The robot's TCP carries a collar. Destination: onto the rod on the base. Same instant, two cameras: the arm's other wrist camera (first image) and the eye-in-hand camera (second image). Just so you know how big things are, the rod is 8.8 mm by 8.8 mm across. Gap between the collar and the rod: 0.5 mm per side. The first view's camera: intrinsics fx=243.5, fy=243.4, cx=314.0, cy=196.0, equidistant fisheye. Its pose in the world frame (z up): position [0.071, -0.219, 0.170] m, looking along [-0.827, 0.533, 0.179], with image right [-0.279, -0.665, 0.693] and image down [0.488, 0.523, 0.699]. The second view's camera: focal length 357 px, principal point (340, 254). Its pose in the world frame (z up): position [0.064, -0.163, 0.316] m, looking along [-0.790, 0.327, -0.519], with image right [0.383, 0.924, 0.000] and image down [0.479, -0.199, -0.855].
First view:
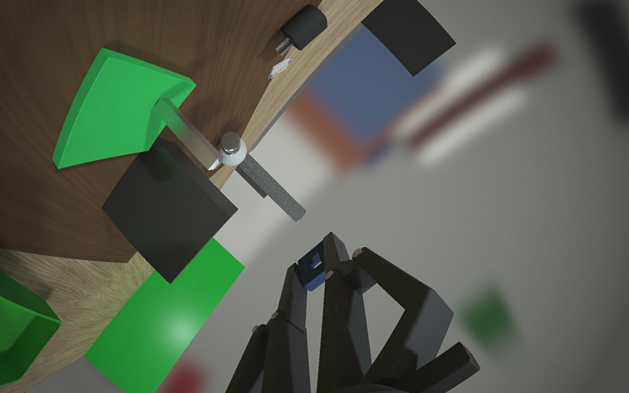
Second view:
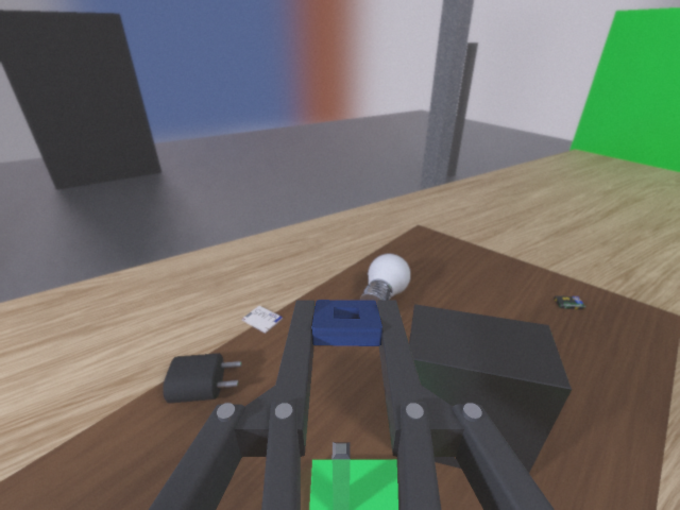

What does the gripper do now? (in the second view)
Tilt the collar's rear end 16° to the near side, pivoting on its leading end. Move the collar 1.8 mm left and 0.7 mm to the far side. Then guide it straight on.
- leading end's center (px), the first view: (313, 262)
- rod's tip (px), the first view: (218, 165)
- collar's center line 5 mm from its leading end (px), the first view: (319, 266)
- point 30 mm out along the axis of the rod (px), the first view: (255, 203)
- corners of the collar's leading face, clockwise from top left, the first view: (297, 261), (324, 238), (333, 263), (302, 287)
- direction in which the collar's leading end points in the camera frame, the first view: [-0.66, -0.61, -0.43]
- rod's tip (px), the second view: (341, 448)
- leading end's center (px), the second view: (346, 329)
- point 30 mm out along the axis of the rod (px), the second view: (341, 410)
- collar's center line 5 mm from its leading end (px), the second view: (346, 317)
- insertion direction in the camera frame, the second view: [0.00, 0.85, 0.52]
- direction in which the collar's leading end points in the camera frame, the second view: [-0.01, 0.96, 0.27]
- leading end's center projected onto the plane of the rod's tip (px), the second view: (344, 450)
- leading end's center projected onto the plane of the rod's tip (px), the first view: (215, 167)
